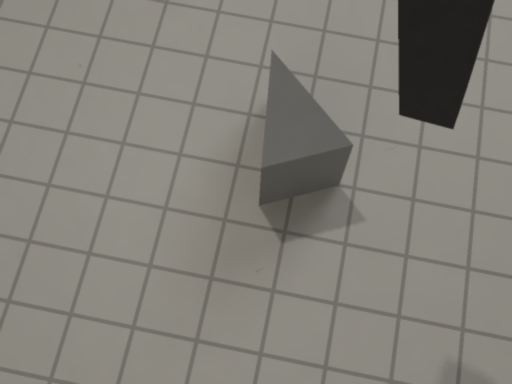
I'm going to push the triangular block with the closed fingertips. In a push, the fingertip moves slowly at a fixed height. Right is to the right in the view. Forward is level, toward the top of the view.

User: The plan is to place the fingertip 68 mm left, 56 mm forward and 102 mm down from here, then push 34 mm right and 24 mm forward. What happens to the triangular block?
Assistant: It slides, and turns clockwise by about 20° (seen from above).
